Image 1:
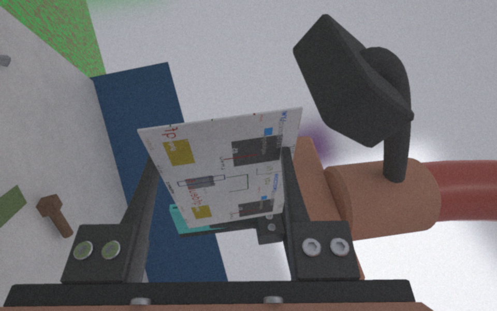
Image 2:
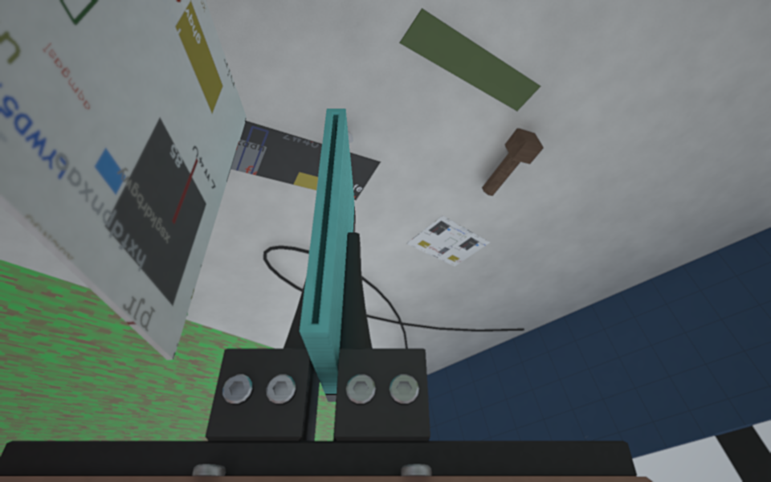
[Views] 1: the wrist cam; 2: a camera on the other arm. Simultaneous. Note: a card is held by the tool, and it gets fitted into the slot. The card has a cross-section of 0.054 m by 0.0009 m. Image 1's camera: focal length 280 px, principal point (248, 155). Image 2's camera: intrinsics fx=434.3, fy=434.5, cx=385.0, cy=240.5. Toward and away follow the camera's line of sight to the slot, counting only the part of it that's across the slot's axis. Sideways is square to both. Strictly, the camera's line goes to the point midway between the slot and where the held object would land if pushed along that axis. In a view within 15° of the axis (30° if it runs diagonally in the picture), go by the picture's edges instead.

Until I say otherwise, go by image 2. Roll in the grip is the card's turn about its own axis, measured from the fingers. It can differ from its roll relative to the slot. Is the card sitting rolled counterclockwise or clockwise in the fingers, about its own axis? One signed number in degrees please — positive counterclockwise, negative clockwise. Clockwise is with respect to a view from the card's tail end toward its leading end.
9
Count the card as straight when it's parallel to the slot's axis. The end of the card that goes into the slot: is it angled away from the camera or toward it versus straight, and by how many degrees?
Toward the camera, 4°
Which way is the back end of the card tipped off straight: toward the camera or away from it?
The back end is tipped away from the camera.
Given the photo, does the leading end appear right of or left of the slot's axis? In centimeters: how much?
2.01 cm left
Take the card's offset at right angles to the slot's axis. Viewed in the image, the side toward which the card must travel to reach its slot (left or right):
Right
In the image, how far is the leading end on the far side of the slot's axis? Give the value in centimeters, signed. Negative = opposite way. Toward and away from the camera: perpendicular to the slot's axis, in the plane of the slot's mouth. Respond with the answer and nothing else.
-0.33
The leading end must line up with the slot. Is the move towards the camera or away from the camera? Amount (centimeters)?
0.33 cm away
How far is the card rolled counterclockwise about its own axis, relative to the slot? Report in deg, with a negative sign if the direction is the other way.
1
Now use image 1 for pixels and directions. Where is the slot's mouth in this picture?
(216, 202)
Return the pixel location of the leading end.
(236, 219)
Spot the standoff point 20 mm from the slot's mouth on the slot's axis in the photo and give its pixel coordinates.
(214, 185)
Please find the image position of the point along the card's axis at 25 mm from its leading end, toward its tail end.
(233, 200)
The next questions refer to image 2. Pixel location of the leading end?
(216, 212)
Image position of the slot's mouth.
(327, 199)
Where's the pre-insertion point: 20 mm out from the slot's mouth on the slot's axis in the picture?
(313, 121)
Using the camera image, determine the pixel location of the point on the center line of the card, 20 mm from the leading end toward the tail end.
(165, 114)
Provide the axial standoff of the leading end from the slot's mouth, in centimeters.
0.89
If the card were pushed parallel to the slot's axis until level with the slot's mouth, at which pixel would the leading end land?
(230, 241)
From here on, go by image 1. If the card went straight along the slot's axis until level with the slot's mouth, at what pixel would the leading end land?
(236, 226)
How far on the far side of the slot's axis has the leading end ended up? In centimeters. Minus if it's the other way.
-1.70
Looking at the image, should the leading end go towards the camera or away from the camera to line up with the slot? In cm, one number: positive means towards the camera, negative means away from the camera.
-1.70
